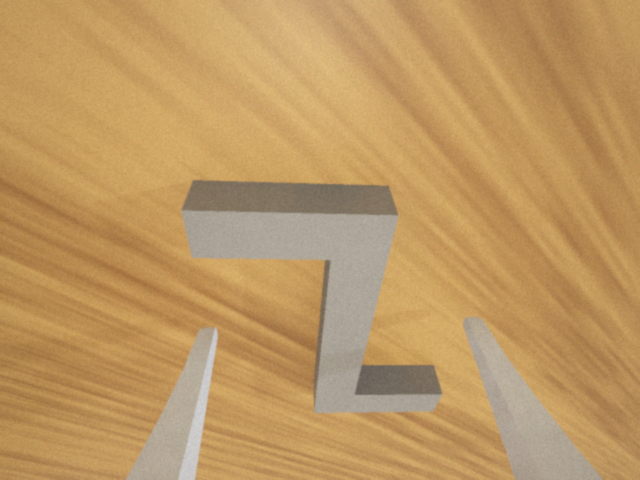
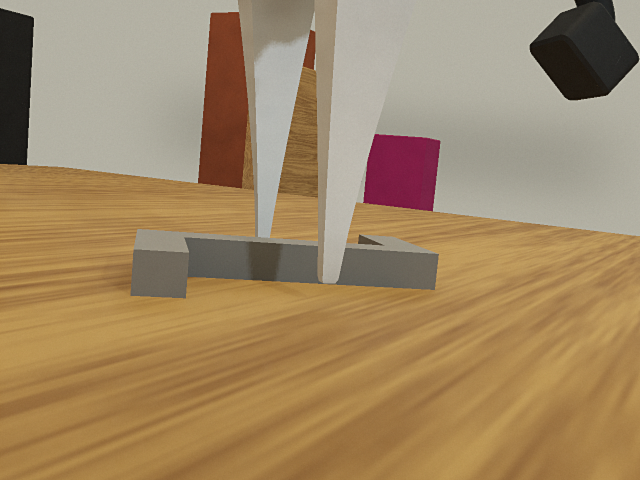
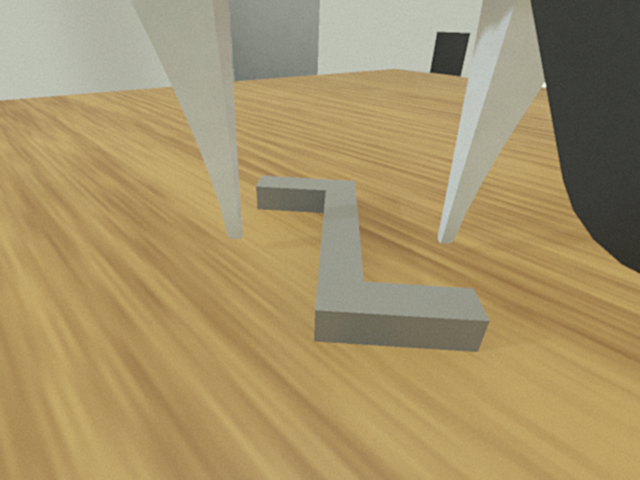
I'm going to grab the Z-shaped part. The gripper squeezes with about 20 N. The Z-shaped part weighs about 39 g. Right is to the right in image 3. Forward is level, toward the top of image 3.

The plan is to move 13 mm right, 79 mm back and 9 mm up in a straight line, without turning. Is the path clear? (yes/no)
yes
